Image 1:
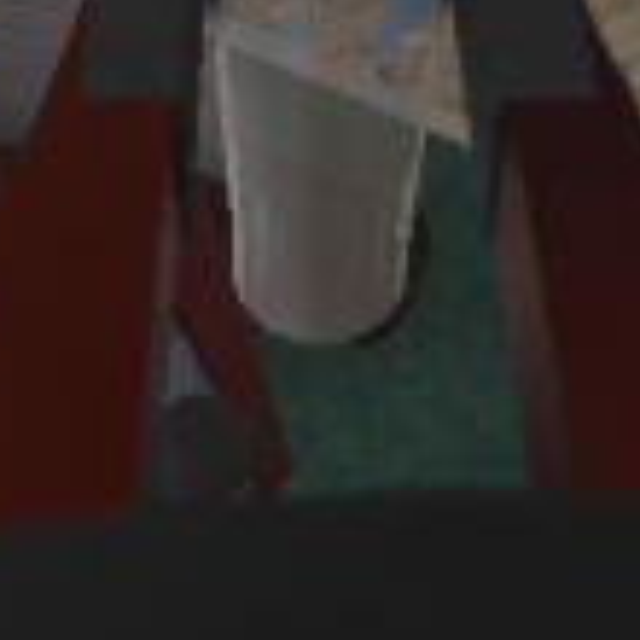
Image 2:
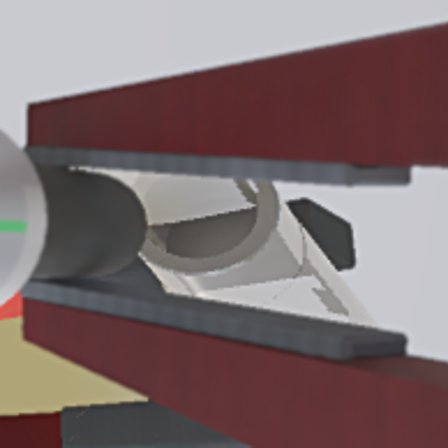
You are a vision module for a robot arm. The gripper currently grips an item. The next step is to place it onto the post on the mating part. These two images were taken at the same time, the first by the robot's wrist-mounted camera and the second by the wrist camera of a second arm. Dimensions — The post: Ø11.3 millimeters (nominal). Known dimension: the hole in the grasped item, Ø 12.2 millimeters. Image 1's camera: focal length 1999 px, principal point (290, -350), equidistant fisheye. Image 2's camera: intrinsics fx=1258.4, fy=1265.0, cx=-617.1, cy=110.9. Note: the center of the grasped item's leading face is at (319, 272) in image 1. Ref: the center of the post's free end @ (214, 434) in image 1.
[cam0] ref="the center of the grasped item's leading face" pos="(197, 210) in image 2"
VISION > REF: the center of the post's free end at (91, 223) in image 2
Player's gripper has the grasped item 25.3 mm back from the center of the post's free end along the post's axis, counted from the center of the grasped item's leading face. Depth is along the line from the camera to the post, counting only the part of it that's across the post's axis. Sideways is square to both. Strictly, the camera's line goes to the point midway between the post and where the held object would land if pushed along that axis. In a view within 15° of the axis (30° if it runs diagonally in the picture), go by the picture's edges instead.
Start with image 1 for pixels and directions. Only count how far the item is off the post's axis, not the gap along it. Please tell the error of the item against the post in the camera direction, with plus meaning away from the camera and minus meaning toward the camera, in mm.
+4.5 mm

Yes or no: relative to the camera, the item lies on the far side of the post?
Yes

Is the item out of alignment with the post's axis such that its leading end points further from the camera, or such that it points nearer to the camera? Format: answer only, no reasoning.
Further

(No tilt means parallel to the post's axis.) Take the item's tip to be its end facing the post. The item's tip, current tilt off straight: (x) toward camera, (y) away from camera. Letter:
y

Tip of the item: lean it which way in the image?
Left
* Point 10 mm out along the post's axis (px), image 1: (247, 386)
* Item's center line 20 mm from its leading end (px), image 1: (323, 145)
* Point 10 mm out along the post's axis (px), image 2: (120, 225)
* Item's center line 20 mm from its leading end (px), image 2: (240, 269)
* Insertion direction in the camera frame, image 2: [-0.72, -0.08, -0.69]
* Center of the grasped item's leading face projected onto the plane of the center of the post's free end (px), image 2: (132, 204)
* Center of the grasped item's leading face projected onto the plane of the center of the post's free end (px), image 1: (229, 403)
